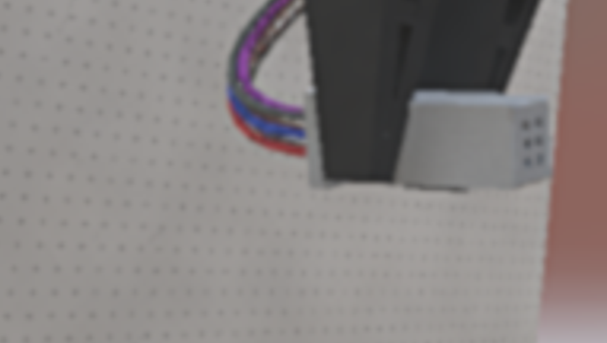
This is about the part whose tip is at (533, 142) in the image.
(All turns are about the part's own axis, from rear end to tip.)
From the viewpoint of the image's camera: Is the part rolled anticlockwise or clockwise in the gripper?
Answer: anticlockwise
